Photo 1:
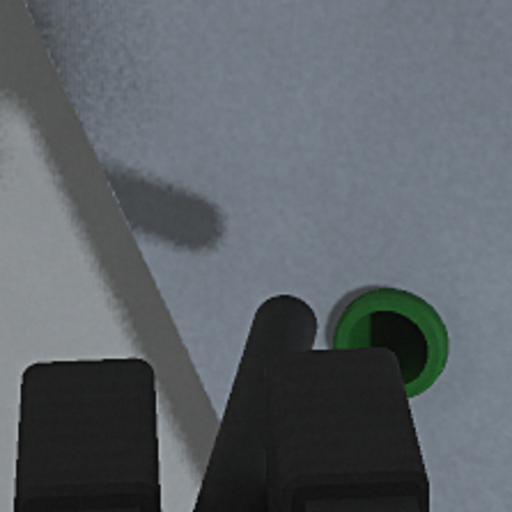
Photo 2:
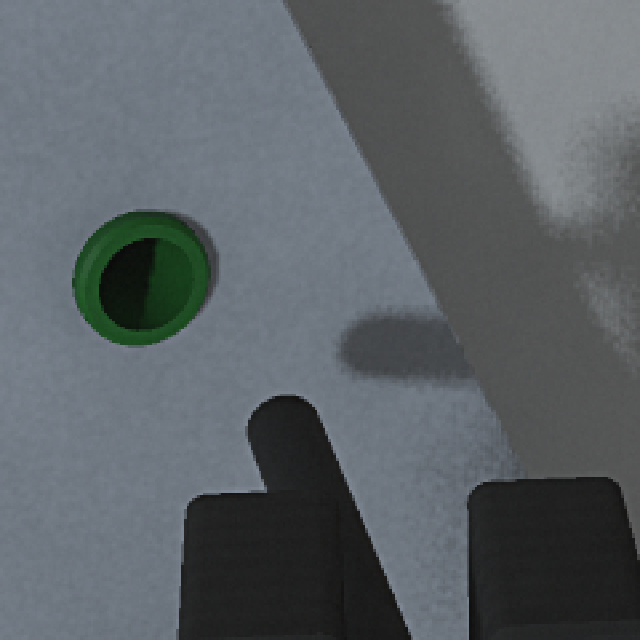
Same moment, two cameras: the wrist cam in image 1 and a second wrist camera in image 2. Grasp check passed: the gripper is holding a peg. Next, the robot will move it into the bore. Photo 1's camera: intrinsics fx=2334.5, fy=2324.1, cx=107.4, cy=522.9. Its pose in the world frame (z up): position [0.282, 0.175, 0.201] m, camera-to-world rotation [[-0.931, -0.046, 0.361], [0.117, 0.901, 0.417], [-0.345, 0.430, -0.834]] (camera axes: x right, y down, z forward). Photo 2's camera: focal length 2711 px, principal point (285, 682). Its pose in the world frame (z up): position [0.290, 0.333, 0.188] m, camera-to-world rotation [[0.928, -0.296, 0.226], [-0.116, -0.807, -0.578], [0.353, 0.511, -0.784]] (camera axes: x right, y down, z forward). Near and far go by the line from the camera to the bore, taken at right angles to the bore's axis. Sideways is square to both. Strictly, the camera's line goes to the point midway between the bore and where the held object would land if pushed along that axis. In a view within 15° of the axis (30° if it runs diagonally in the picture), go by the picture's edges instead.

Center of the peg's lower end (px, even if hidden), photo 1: (286, 321)
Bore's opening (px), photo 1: (387, 349)
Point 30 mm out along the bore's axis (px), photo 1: (288, 498)
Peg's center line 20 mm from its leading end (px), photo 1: (257, 425)
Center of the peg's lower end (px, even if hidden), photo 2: (282, 424)
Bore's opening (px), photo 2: (146, 285)
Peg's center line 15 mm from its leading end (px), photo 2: (324, 532)
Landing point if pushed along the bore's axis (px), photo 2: (224, 352)
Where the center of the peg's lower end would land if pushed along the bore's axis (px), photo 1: (325, 272)

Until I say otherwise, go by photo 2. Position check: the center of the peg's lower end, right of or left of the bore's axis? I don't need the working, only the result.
Right

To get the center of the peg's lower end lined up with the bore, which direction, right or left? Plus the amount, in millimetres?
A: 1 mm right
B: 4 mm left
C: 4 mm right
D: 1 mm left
D

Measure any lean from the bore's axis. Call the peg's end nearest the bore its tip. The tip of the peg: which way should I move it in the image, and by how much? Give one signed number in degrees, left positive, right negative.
9°

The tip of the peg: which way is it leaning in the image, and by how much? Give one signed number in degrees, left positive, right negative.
-9°

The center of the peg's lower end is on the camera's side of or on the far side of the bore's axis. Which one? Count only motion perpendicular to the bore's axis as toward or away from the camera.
Far side

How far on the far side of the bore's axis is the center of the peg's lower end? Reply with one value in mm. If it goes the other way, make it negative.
8

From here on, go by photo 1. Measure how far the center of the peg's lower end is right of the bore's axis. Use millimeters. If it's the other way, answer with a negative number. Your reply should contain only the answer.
-6

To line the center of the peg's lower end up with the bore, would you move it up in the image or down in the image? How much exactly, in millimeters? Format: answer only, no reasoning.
6 mm down

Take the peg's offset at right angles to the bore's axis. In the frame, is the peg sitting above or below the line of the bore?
Above
